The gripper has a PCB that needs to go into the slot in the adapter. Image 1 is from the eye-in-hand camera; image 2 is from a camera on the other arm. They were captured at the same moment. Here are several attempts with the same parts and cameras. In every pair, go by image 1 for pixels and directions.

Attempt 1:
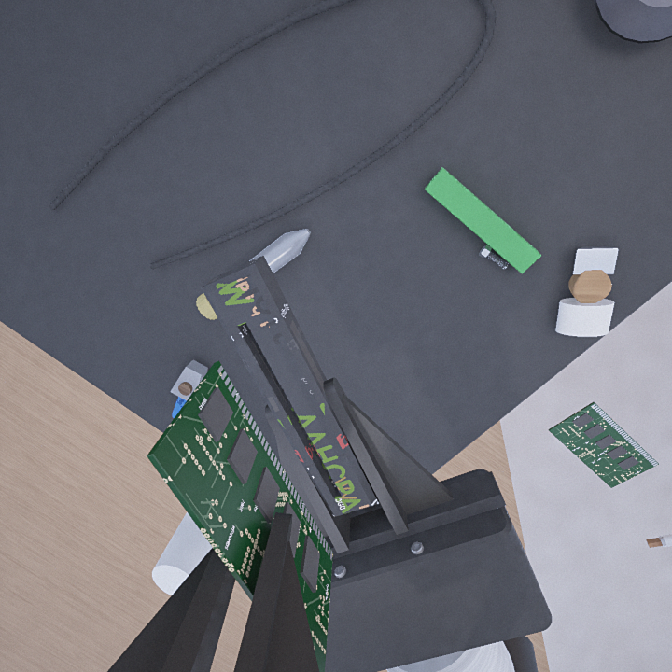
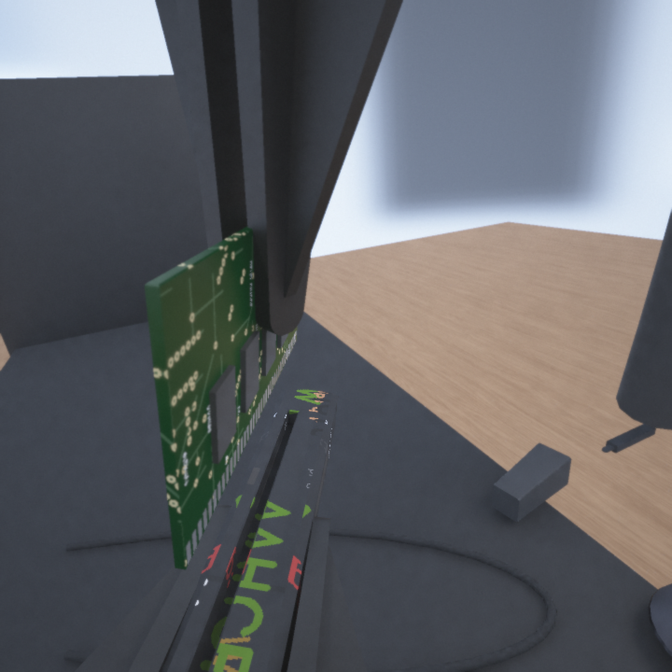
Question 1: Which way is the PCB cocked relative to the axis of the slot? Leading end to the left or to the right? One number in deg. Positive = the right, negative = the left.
0
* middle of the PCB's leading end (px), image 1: [279, 466]
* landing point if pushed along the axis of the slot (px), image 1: [291, 419]

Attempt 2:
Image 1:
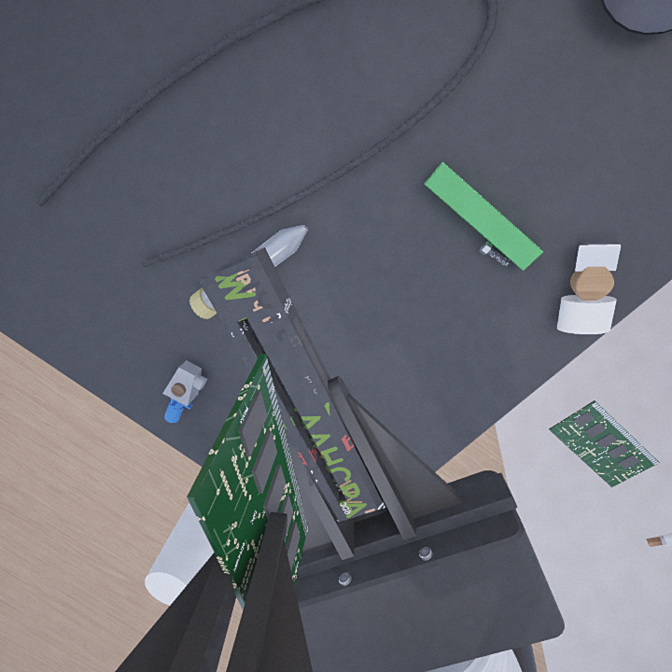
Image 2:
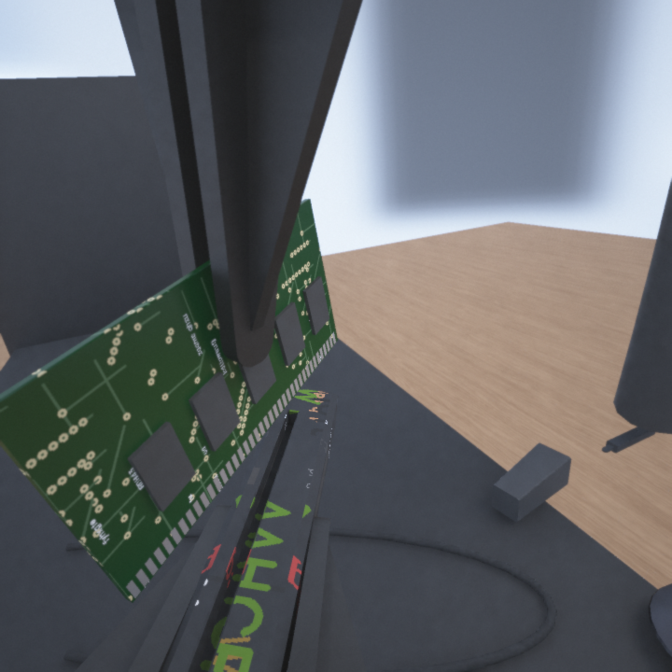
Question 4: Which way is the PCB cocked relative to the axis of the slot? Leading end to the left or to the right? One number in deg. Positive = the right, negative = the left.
5
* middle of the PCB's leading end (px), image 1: [288, 454]
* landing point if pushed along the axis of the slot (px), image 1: [296, 418]
